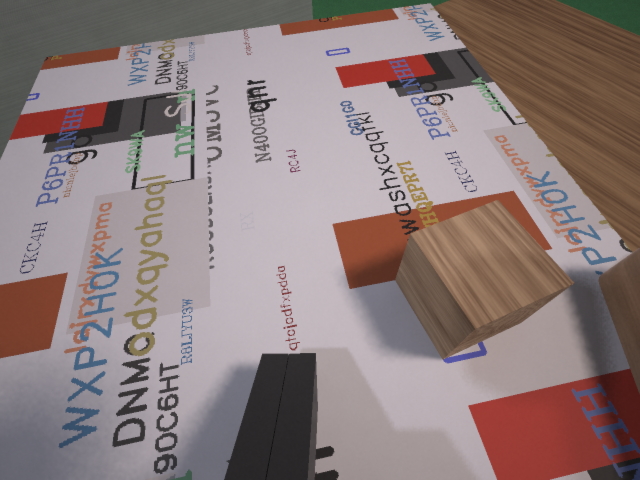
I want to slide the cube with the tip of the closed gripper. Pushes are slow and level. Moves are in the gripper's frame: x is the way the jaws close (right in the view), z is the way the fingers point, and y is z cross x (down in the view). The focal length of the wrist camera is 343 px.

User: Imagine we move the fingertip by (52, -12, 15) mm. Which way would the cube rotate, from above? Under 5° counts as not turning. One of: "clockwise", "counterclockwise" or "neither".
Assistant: counterclockwise
